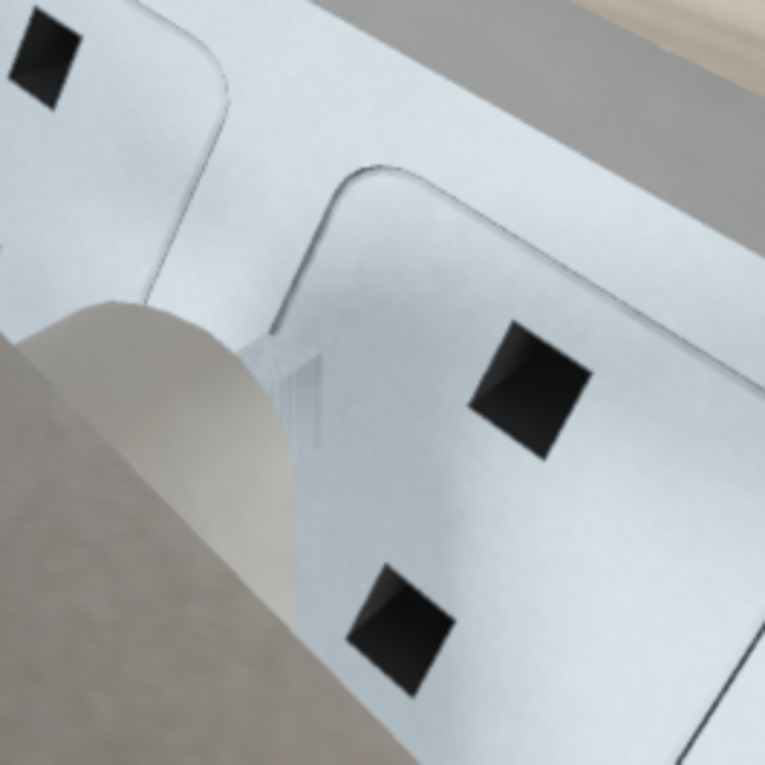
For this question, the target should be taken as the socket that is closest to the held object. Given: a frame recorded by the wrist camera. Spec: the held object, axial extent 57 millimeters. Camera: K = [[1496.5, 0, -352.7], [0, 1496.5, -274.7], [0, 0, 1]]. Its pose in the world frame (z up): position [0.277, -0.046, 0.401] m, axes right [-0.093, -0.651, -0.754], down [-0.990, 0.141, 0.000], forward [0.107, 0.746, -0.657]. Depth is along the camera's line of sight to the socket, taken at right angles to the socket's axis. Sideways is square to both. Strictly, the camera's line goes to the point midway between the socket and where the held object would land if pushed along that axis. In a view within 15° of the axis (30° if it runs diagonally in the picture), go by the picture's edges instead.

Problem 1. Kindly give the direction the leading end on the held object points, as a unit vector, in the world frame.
[0.03, 0.02, -1.00]

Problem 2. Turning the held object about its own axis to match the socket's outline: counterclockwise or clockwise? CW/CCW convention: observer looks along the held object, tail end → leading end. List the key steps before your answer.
Across its leading end, its midline runs from (270, 532) to (327, 555)
Matched to the socket, that would run from (272, 522) to (325, 565)
So it's rolled about 23° counterclockwise
Final answer: clockwise

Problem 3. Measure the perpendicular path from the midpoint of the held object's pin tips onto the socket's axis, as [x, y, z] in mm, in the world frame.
[0.0, -6.6, 0.0]

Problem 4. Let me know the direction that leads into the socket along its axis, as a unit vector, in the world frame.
[0.00, 0.00, -1.00]

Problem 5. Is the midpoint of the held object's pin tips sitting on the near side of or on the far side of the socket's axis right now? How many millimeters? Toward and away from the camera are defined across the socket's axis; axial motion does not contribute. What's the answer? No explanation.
4.8 mm to the far side

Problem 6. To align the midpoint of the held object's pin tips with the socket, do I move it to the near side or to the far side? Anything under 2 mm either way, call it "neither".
near side

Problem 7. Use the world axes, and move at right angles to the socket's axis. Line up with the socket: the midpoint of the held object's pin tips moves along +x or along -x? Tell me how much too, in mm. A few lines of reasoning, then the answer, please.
Move toward the bottom of the picture ≈ 4.5 mm, along [-0.73, -0.68, 0.00]
Move to the far side ≈ -4.8 mm, along [-0.68, 0.73, 0.00]
x: 4.5 × -0.73 + -4.8 × -0.68 = 0.0 mm
Final answer: 0.0 mm

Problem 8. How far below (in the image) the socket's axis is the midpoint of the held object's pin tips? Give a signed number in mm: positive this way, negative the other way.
-4.5

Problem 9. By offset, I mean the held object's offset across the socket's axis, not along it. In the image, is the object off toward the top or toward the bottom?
Top
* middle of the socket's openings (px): (461, 514)
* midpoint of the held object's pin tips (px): (298, 543)
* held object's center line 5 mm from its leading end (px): (265, 573)
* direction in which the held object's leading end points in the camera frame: [0.74, -0.02, 0.68]
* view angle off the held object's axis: 36°

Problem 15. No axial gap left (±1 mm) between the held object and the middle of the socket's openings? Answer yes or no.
no
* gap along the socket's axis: 10.8 mm
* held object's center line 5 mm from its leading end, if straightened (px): (263, 570)
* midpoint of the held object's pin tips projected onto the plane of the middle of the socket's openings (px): (367, 490)
